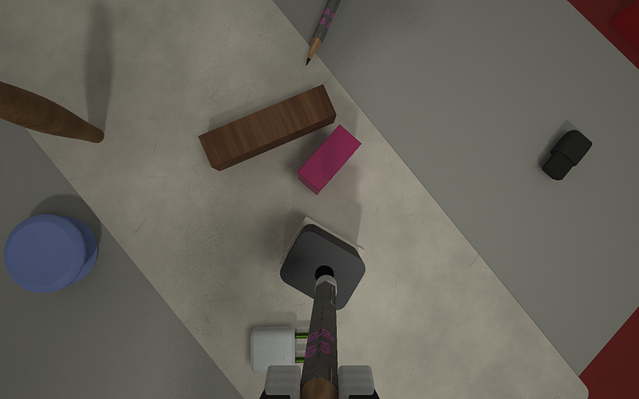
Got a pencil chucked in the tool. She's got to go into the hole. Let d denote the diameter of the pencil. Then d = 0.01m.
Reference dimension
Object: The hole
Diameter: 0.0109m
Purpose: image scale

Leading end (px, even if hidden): x=326, y=284
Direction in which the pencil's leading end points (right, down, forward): [0.04, -0.04, 1.00]
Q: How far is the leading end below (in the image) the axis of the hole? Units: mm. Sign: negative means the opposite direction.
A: -5.5
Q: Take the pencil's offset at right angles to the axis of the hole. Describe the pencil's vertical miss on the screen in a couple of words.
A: Too far up
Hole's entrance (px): x=324, y=274
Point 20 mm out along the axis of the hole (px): x=324, y=284
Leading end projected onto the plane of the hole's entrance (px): x=325, y=265
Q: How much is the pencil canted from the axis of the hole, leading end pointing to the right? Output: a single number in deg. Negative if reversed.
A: +2
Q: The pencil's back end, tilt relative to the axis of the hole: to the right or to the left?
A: Left
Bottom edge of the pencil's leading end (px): x=326, y=292
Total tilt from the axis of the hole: 2°
